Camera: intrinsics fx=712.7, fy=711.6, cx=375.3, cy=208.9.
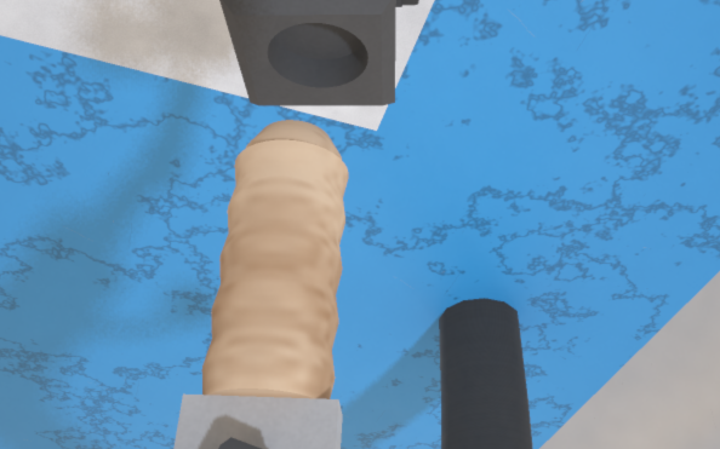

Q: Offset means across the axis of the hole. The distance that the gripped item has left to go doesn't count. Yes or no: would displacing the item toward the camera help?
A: Yes

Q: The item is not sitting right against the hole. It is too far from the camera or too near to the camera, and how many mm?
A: Too far from the camera, by 10 mm.

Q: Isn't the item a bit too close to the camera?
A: No

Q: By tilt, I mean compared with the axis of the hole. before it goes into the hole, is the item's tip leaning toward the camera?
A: no

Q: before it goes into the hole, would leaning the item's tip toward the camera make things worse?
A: no

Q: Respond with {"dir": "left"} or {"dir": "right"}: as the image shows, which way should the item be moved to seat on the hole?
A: {"dir": "right"}

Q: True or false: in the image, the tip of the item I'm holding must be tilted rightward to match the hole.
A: False
